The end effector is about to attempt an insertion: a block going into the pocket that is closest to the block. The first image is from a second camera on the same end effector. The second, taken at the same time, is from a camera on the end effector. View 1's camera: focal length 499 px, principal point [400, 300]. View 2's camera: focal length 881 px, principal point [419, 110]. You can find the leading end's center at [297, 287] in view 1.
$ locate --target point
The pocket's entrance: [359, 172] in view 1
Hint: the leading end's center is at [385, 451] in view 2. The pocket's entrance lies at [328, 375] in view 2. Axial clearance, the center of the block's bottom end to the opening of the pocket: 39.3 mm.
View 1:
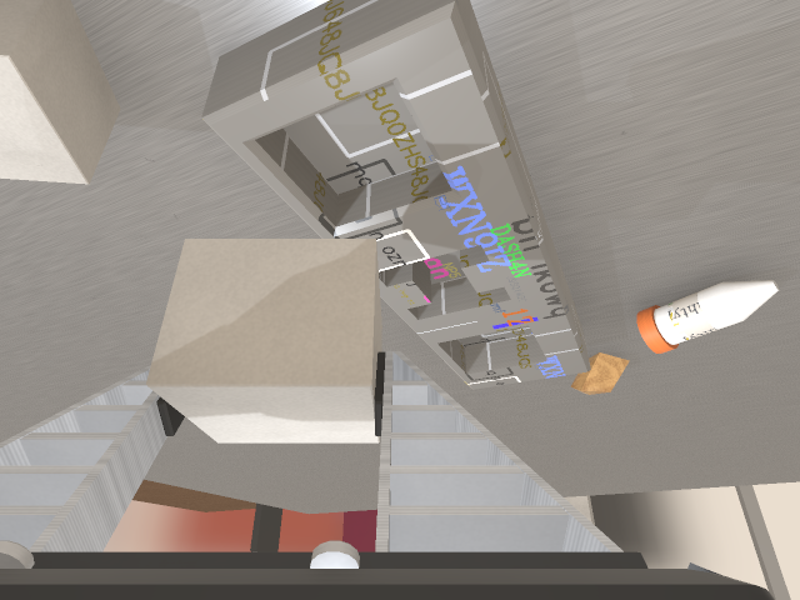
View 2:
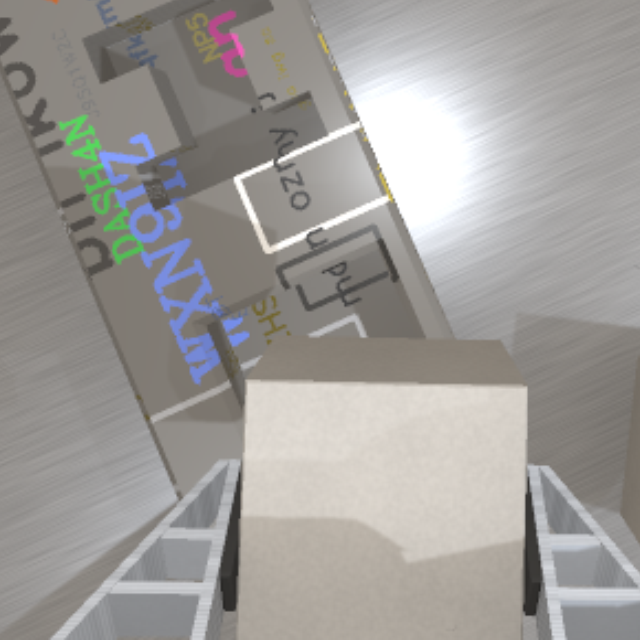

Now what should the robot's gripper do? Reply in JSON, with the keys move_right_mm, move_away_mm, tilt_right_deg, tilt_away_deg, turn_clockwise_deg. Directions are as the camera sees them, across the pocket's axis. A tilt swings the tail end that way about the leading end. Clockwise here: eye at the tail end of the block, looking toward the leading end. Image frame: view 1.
{"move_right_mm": 12.8, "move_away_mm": 0.8, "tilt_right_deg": 0, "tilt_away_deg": 0, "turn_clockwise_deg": -25}
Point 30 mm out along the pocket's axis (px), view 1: [354, 261]
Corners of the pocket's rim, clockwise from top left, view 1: [253, 145], [392, 87], [453, 195], [335, 232]
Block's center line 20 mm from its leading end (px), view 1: [288, 368]
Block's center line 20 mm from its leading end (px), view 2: [383, 497]
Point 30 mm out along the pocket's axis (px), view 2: [316, 416]
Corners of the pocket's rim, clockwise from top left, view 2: [203, 327], [377, 250], [453, 424], [278, 504]
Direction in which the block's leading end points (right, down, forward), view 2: [-0.03, 0.06, 1.00]
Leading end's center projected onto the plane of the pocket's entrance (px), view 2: [387, 391]
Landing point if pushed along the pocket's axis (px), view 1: [312, 164]
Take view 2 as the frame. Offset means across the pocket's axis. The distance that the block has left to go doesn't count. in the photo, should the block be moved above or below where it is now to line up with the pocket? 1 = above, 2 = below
1
